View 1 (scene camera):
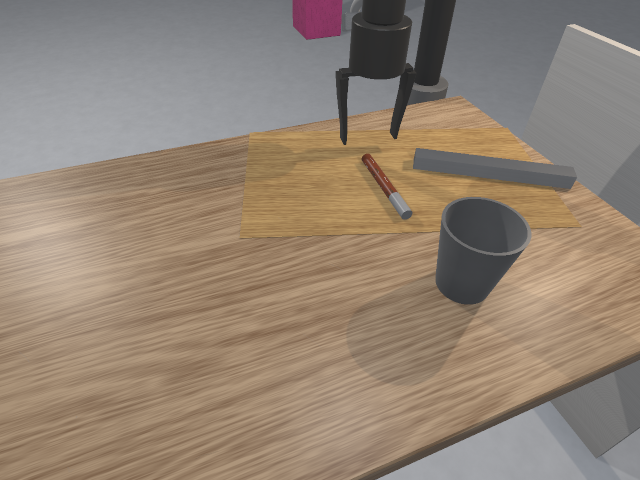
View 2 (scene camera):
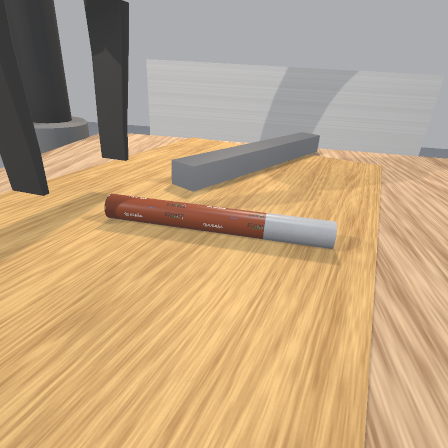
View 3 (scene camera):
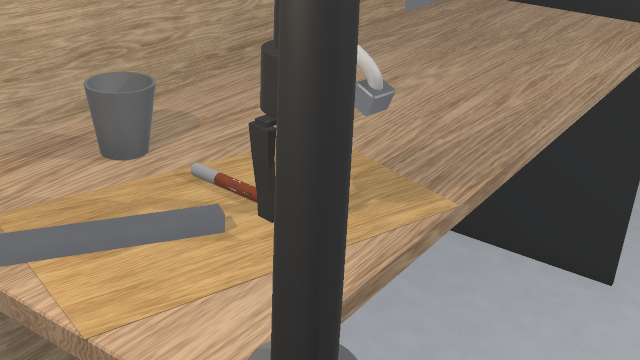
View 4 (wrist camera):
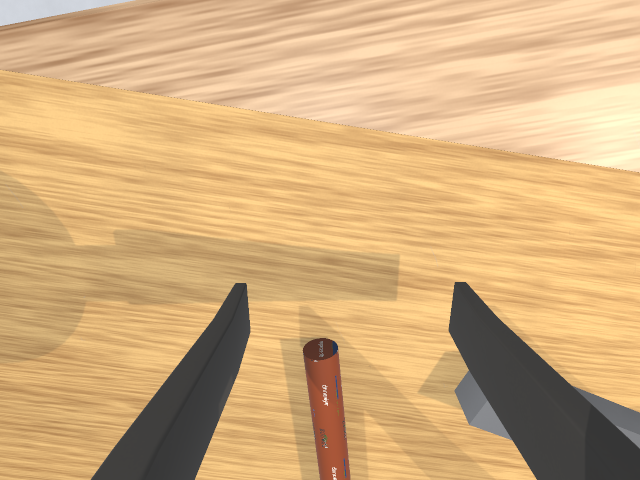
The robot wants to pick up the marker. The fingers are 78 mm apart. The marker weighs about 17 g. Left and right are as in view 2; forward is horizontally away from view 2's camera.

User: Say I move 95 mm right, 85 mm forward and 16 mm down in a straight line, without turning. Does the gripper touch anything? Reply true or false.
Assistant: true
